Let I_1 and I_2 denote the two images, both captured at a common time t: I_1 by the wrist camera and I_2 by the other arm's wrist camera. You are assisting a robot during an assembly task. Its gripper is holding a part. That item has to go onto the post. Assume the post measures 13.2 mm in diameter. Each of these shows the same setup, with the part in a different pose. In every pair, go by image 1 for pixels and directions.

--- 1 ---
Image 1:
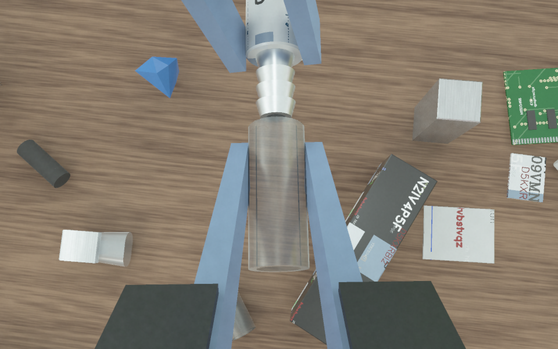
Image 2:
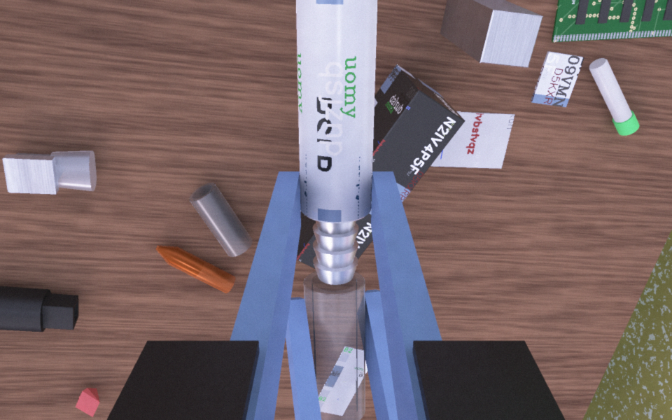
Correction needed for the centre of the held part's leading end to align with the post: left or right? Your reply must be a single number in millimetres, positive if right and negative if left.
-0.1
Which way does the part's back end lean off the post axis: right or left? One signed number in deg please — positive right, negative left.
0
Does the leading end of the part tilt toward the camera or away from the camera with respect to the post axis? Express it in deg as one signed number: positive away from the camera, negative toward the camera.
+5
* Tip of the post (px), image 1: (275, 117)
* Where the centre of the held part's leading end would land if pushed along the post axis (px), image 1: (276, 119)

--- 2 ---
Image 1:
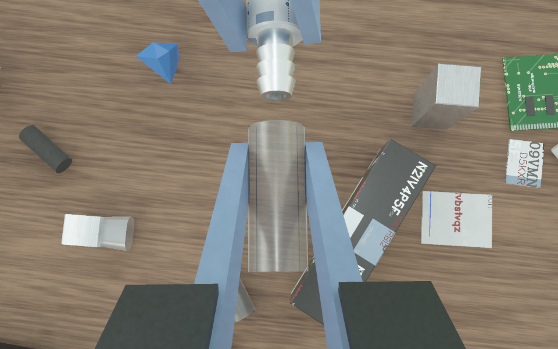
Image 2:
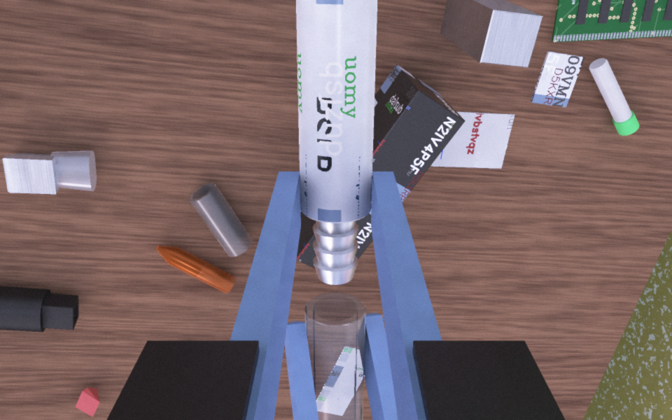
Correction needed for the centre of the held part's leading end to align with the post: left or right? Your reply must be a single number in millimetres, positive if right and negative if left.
0.0
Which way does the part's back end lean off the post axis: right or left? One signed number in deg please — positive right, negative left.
0
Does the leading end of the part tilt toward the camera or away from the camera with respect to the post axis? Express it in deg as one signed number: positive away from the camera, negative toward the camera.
0
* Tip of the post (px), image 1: (276, 96)
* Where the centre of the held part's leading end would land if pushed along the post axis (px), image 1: (276, 96)

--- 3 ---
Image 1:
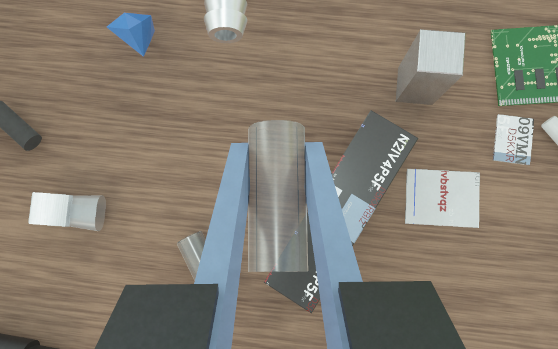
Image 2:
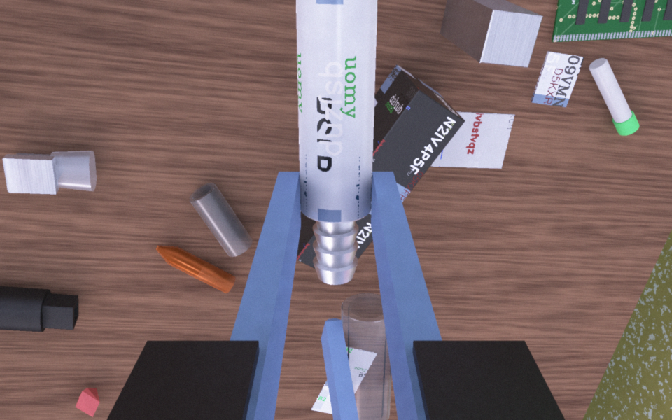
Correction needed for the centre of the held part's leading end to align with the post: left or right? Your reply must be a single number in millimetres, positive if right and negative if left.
-16.0
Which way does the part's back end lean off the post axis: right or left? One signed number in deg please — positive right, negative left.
0
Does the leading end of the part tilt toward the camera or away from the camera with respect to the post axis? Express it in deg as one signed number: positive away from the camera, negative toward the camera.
0
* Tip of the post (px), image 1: (225, 35)
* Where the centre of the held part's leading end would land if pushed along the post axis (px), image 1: (275, 60)

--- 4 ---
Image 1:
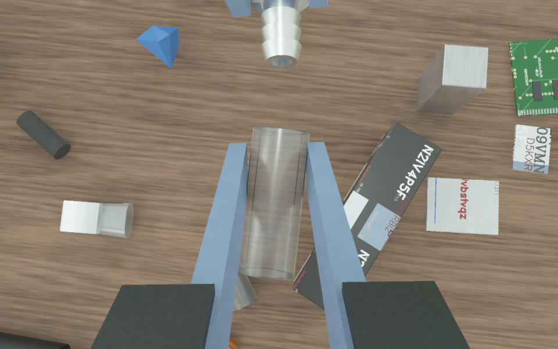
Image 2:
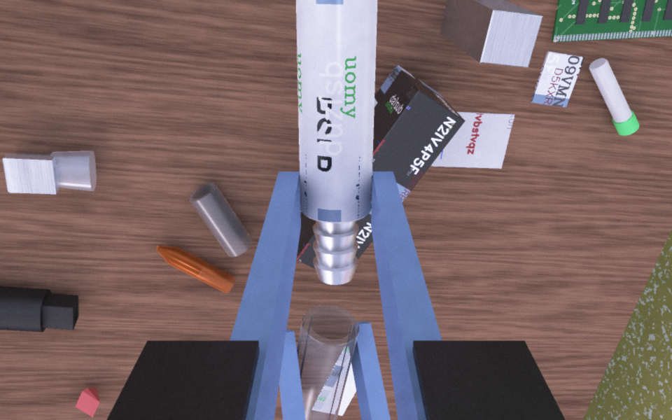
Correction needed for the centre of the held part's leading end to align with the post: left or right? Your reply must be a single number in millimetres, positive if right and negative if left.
+0.3
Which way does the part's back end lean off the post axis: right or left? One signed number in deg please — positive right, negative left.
-7
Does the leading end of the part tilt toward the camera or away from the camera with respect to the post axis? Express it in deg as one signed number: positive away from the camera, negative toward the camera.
-11
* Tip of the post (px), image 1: (281, 62)
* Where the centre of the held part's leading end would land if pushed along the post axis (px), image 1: (280, 70)

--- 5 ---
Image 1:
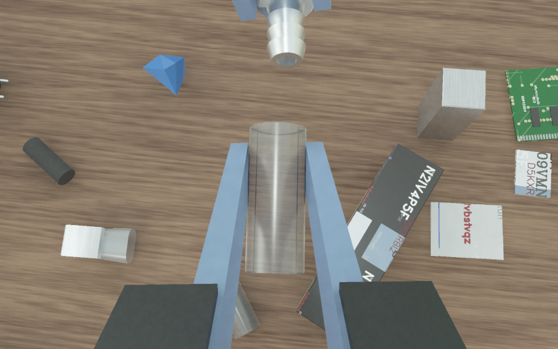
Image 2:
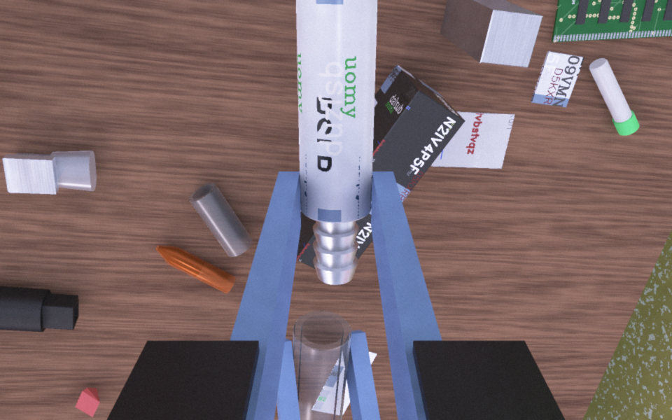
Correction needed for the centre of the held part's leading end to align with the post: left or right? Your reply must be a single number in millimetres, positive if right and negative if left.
+3.2
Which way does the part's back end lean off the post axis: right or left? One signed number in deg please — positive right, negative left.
-2
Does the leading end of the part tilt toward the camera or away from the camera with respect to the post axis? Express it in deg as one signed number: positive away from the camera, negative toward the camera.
-8
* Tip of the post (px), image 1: (286, 60)
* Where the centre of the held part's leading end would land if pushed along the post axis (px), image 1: (277, 69)
